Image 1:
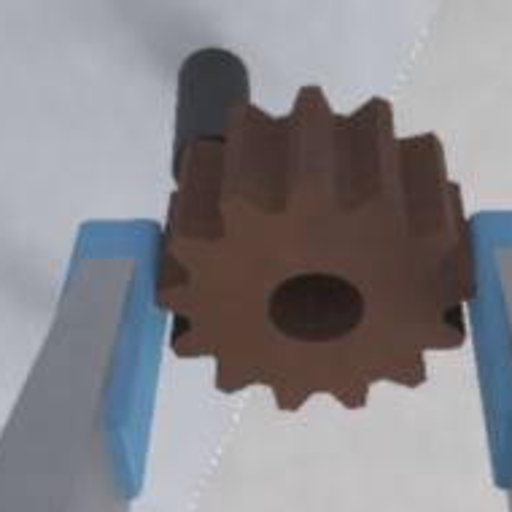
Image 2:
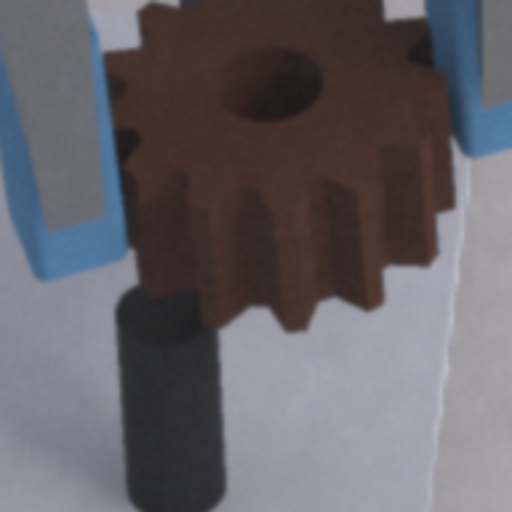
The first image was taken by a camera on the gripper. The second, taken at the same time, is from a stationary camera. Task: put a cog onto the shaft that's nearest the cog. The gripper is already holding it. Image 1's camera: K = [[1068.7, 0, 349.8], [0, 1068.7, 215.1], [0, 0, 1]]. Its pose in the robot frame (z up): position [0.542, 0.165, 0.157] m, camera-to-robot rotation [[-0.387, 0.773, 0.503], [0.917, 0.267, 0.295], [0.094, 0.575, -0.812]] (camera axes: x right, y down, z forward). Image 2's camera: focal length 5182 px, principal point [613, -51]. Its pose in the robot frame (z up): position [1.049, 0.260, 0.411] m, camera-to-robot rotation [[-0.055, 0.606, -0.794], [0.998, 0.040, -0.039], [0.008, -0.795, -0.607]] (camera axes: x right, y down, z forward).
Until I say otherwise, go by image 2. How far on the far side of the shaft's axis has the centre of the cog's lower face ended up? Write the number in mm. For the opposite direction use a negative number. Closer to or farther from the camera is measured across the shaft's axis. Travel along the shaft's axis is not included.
+3.8
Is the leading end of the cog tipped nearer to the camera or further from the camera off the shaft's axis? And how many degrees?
5.6 degrees further
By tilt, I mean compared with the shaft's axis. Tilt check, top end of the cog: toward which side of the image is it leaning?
Left
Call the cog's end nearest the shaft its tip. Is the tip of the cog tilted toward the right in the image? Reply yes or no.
yes
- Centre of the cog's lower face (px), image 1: [316, 207]
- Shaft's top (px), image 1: [212, 169]
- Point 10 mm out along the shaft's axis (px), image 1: [211, 210]
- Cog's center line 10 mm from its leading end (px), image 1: [316, 258]
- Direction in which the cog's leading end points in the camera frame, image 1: [-0.02, -0.64, 0.77]
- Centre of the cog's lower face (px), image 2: [282, 205]
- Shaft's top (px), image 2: [166, 310]
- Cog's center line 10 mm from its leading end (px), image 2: [275, 142]
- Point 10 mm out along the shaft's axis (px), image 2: [162, 242]
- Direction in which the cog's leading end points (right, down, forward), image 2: [0.03, 0.73, 0.68]
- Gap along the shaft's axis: 11.1 mm
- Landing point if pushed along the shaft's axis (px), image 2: [285, 281]
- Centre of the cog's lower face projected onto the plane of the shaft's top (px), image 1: [310, 162]
